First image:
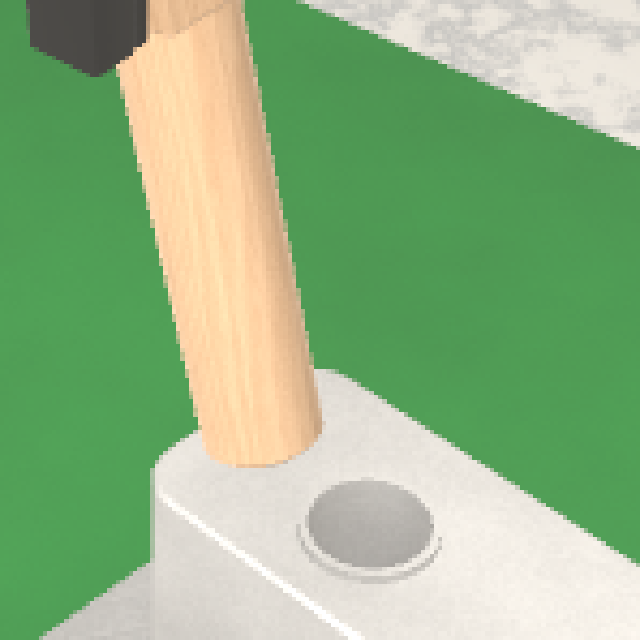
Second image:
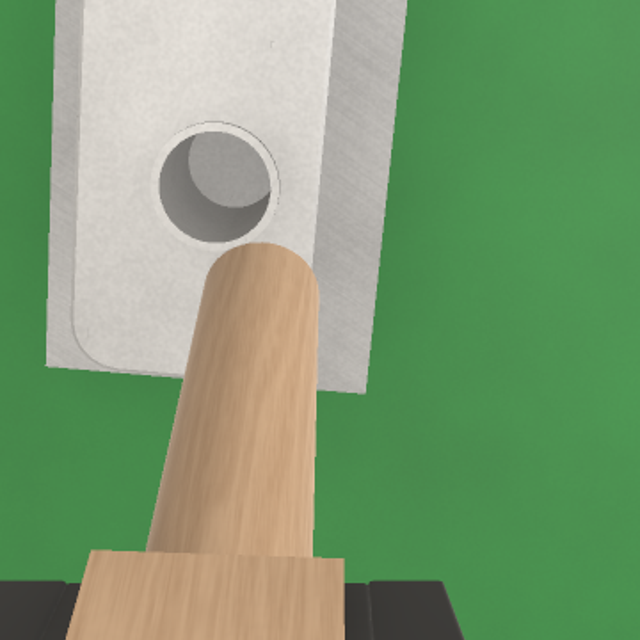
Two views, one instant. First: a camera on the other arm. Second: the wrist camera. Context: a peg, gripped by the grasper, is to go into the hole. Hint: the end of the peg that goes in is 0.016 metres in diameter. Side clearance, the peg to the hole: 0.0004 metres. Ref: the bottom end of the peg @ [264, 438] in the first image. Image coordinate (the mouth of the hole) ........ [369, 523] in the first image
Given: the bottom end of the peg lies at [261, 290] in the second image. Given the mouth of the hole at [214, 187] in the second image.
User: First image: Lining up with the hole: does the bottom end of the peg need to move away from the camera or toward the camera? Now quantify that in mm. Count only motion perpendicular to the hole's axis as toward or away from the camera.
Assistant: Toward, 1 mm
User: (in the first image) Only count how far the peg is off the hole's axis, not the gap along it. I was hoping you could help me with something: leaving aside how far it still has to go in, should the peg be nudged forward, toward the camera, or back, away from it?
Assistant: forward
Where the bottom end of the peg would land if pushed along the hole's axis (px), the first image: [260, 510]
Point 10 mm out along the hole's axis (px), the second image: [207, 197]
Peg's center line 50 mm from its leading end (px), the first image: [191, 93]
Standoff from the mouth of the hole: 13 mm
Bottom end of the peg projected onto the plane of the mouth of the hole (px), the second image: [266, 270]
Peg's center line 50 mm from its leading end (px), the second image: [232, 534]
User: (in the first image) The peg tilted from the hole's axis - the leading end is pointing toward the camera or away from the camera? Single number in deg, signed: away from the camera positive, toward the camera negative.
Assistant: -10
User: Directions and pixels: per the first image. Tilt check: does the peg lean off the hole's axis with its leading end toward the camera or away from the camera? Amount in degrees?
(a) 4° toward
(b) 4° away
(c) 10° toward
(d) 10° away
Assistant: c
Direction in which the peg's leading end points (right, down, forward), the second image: [0.01, -0.51, 0.86]
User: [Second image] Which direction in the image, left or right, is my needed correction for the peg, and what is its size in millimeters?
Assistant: Left, 8 mm
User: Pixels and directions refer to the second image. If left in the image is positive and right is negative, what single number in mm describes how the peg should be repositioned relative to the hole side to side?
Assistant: +8 mm
